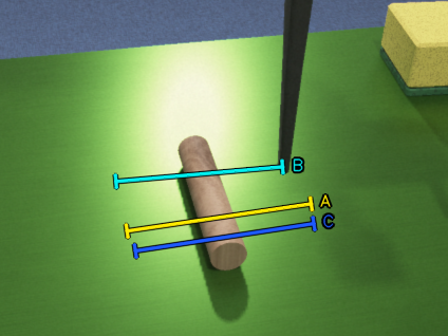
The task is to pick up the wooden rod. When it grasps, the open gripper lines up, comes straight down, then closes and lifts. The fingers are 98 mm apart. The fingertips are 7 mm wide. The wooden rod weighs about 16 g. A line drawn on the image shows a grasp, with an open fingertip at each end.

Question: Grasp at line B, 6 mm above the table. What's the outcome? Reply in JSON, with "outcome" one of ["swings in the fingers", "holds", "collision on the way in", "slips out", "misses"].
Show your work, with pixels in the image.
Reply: Open fingertips: [116, 181] and [282, 166]
Way in: clear.
The fingers overlap it by 13 mm from their tips.
Width at the pads: 18 mm
Once gripped, the pads press on it head-on.
Weight: about 16 g
Center of mass: [209, 198], 28 mm horizontally from the middle of where it's gripped
The pads can hold that.
Answer: {"outcome": "holds"}
